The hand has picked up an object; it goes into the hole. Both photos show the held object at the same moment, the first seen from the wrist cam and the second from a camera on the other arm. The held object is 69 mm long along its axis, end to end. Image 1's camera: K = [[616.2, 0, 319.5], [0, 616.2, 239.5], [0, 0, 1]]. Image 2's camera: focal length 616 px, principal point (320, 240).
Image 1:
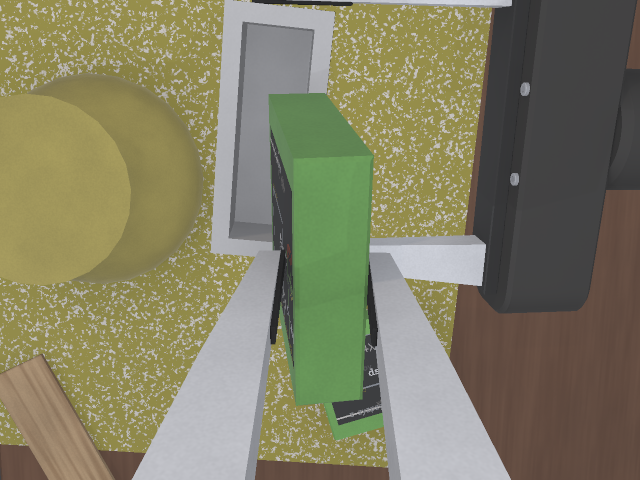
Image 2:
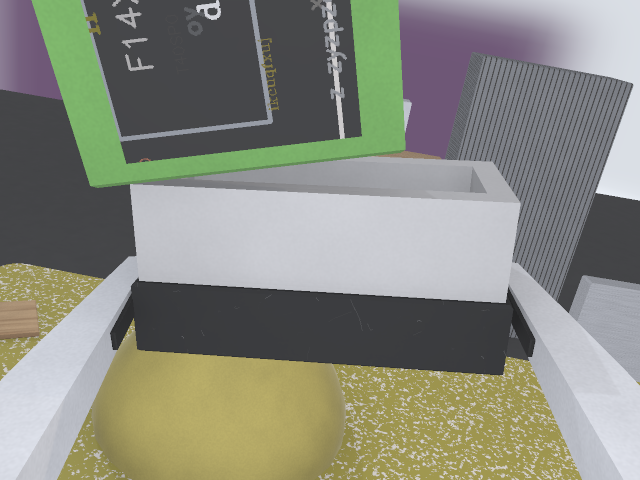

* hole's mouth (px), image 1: (269, 138)
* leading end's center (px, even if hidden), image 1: (297, 193)
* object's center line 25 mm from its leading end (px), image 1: (307, 222)
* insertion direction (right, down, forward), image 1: [-0.04, -0.30, 0.95]
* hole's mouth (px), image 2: (327, 171)
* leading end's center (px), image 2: (250, 157)
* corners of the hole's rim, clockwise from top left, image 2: (164, 177), (193, 154), (472, 166), (487, 193)
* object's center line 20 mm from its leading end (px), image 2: (234, 68)
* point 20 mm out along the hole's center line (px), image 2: (329, 88)
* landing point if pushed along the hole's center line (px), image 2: (251, 181)
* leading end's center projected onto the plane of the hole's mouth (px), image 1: (297, 189)

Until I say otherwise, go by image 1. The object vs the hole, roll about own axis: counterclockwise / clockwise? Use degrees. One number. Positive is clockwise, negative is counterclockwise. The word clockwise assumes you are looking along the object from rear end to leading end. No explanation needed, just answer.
-6.3

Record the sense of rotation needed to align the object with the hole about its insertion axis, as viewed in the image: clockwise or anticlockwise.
clockwise

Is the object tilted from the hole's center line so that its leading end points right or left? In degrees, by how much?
6.7° left

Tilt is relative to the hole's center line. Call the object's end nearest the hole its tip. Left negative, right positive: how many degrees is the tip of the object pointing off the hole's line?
-6.7°

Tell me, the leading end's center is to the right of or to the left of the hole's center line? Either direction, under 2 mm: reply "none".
right

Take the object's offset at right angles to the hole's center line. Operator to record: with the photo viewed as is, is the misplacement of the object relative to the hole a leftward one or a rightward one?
Rightward

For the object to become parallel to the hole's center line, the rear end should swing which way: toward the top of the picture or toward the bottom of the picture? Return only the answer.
up

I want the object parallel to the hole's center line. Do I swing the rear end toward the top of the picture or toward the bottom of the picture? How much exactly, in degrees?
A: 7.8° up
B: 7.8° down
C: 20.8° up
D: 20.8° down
A

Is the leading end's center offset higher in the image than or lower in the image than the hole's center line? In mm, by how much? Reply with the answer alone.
17.7 mm lower

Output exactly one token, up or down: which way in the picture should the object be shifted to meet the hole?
up

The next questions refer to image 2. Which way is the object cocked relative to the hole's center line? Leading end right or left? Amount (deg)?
8.0° right

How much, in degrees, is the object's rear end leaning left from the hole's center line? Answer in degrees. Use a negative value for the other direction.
8.0
